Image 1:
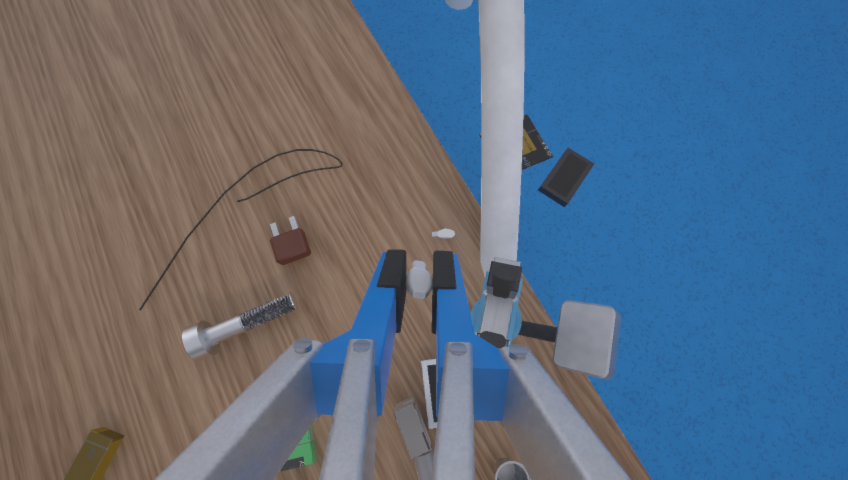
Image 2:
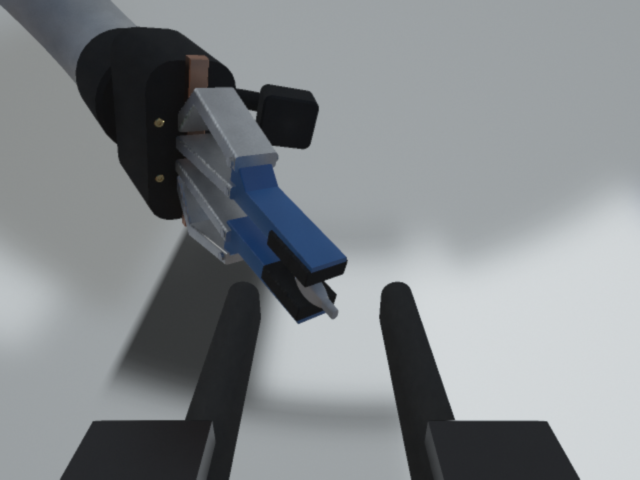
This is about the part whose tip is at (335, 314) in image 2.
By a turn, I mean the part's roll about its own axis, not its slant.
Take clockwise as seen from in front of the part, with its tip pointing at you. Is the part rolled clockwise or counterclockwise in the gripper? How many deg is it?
11 degrees counterclockwise
